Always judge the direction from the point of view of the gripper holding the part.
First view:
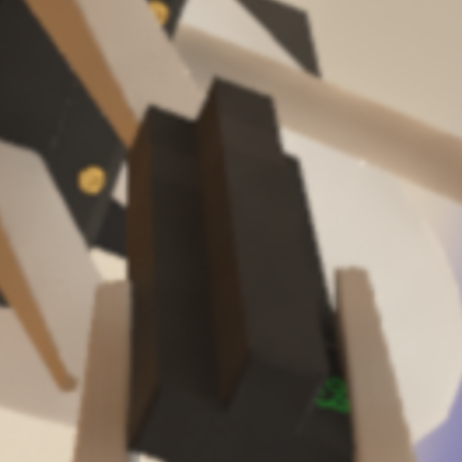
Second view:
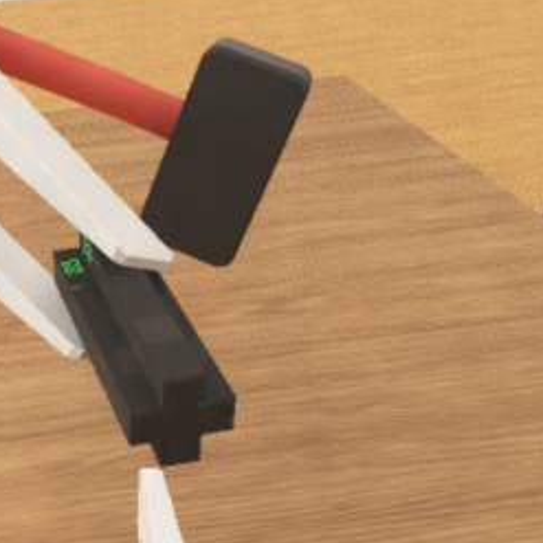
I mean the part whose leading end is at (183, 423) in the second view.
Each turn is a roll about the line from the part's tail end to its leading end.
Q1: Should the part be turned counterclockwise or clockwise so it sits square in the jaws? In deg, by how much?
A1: 25.4° counterclockwise
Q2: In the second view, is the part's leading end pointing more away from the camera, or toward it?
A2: Toward
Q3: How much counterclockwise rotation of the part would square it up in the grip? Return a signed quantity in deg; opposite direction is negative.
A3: +25.4
